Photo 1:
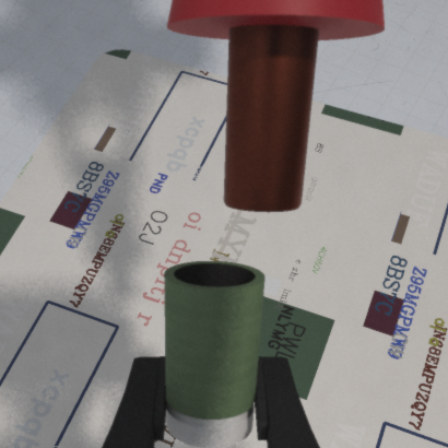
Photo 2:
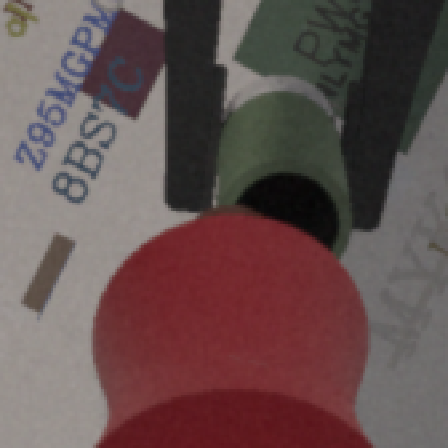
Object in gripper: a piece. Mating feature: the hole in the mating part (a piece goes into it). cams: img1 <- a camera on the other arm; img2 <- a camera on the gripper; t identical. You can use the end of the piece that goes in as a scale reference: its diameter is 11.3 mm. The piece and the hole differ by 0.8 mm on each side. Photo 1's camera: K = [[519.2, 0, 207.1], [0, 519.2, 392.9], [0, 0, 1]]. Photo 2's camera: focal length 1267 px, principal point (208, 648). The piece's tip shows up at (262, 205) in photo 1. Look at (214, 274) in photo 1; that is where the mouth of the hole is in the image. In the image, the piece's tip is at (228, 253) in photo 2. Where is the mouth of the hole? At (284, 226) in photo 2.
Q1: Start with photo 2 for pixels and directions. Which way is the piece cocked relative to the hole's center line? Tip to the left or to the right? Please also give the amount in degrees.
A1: left, 0.5 deg
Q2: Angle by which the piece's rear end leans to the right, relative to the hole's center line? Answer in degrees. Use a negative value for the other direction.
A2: 0.5
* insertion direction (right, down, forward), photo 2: [0.01, -0.67, 0.74]
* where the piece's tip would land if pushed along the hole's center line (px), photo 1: (256, 277)
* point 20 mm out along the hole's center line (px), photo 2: (289, 308)
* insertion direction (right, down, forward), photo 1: [-0.03, 0.87, 0.49]
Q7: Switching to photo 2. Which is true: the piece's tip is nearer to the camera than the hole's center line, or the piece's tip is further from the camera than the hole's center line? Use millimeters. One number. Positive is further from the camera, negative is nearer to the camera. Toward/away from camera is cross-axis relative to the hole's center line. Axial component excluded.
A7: -2
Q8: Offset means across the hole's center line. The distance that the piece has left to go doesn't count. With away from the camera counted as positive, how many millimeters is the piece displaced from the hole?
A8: -2 mm
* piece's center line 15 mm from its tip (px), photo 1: (270, 86)
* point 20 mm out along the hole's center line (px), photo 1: (219, 132)
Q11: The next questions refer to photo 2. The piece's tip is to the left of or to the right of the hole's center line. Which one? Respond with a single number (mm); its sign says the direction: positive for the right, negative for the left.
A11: -6
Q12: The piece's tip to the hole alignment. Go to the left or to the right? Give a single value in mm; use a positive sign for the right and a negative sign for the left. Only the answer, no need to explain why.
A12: 6
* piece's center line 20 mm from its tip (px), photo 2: (230, 343)
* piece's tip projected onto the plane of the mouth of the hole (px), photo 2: (229, 212)
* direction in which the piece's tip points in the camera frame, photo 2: [0.01, -0.67, 0.74]
